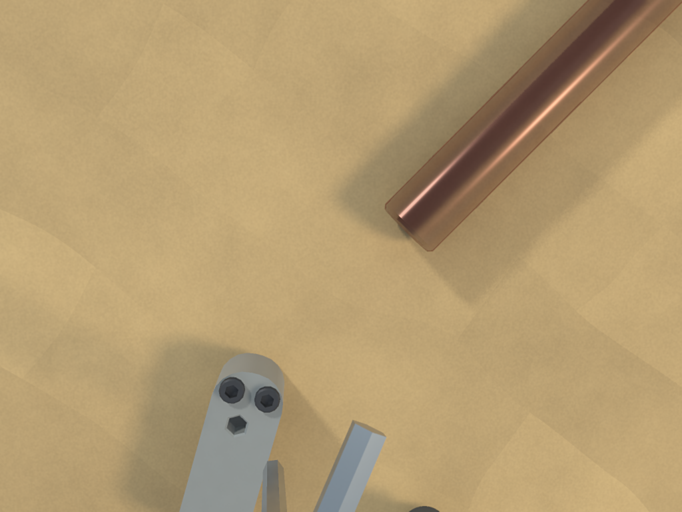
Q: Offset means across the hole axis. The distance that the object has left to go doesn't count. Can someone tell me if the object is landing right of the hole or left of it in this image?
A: It's landing right of it.
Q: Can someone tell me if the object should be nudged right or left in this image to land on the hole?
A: It should be nudged left.
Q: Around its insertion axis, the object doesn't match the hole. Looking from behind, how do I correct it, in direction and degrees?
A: Counter-clockwise by 9°
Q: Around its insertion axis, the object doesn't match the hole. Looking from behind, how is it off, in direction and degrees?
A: Clockwise by 9°
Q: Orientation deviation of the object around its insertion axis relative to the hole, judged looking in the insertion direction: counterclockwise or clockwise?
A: clockwise
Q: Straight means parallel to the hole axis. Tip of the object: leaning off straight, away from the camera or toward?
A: Away
